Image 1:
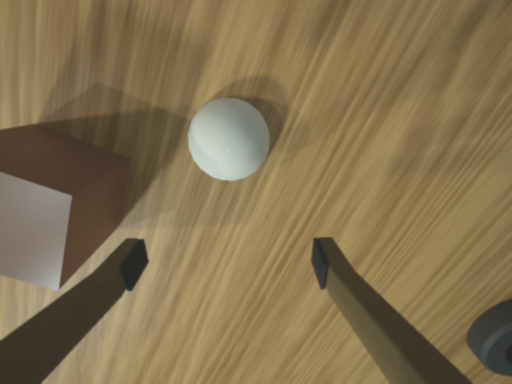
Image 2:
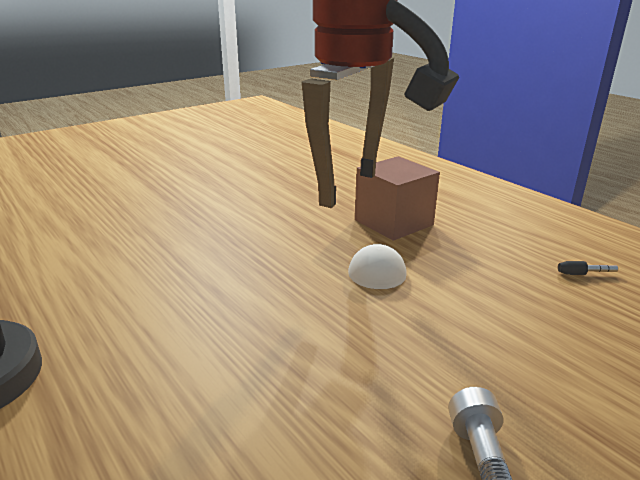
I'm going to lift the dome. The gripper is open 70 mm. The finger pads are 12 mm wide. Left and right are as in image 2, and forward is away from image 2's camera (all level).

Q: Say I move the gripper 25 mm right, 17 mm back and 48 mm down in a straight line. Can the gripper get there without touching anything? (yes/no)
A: yes
